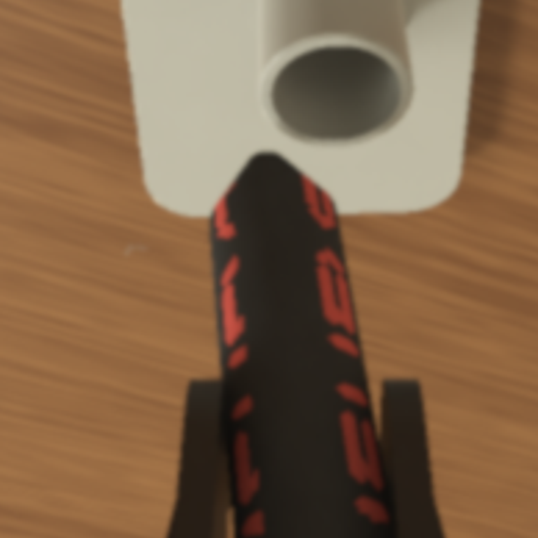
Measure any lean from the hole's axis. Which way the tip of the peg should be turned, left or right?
It should be turned to the right.

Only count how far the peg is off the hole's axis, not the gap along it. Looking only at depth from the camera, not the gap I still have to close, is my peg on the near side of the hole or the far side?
It's on the far side.

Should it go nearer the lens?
Yes

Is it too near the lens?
No

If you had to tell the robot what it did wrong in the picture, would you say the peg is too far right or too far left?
I'd say it's too far left.
